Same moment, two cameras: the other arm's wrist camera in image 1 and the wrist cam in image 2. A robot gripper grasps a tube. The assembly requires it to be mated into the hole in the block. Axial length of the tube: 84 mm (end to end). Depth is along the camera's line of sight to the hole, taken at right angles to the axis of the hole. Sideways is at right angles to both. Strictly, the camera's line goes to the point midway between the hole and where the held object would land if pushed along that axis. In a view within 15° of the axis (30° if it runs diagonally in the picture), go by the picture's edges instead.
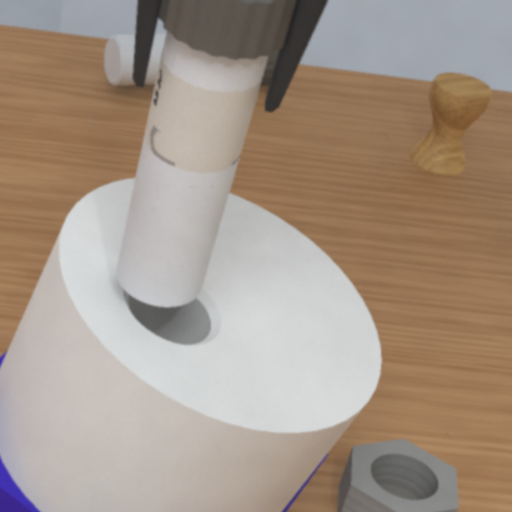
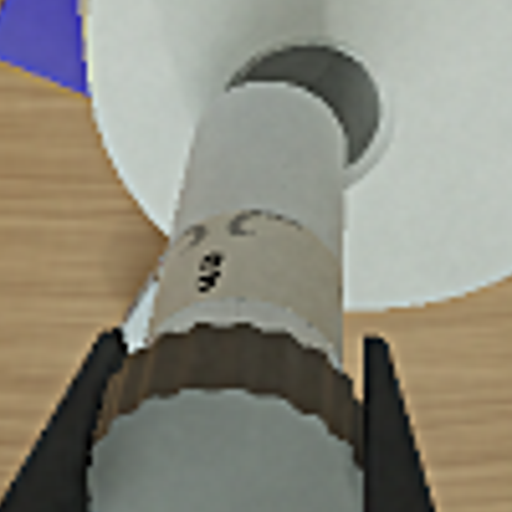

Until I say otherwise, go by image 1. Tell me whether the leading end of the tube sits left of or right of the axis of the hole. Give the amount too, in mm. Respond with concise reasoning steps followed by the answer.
Tip at x=158, y=279, hole at x=172, y=306
Gap along the axis ≈ 6.9 mm
Pushed straight in, it lands at x=148, y=299
Its miss has a component of 25.1 px left
Scale that way ≈ 3.88 px/mm
Offset = 25.1 / 3.88 = 6.5 mm
So: left, 6.5 mm
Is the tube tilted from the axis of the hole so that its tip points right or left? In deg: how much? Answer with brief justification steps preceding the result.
Tip at x=158, y=279
50 mm back along its center line: x=200, y=109
If it were straight, that would be at x=244, y=119
The difference has a component of 43.0 px left
At about 4.48 px/mm, that's 43.0 / 4.48 = 9.6 mm
Its tail end leans asin(9.6 / 50) = 11° that way, so its tip points right
So: right, 11°
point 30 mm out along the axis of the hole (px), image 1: x=221, y=218
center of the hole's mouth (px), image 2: x=307, y=120
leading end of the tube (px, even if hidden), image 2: x=269, y=146
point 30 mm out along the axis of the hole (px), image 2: x=347, y=205
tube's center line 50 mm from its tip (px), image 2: x=246, y=324
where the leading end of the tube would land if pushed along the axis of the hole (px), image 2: x=262, y=127
